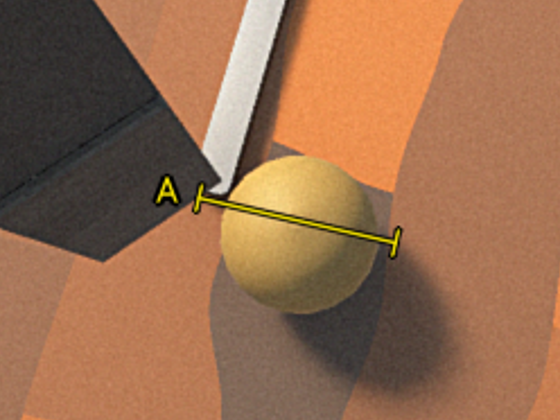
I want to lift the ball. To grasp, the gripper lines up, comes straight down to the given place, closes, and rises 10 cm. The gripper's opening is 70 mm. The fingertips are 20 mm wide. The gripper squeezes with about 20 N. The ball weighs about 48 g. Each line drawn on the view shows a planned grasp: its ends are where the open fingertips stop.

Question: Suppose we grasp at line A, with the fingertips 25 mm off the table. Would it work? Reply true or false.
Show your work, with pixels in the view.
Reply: Open fingertips: (198, 198) and (395, 242)
Way in: clear.
The fingers overlap it by 28 mm from their tips.
Width at the pads: 53 mm
Once gripped, the pads press on it head-on.
Weight: about 48 g
Center of mass: (299, 234), 5 mm horizontally from the middle of where it's gripped
The pads can hold that.
Answer: true
